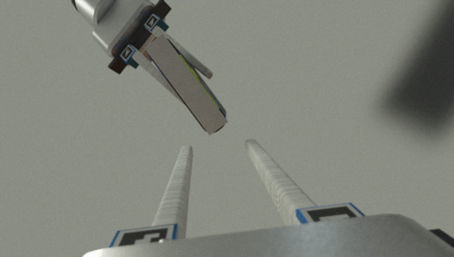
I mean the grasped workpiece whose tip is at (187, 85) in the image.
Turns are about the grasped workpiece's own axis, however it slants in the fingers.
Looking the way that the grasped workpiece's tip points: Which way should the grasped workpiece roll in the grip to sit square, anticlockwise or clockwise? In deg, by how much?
Clockwise, 14 degrees
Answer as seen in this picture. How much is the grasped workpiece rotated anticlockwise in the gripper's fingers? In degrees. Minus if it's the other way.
-14
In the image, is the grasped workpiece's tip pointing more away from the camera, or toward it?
Toward
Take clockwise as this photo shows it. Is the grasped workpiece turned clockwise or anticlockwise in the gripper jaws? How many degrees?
Clockwise, 14 degrees
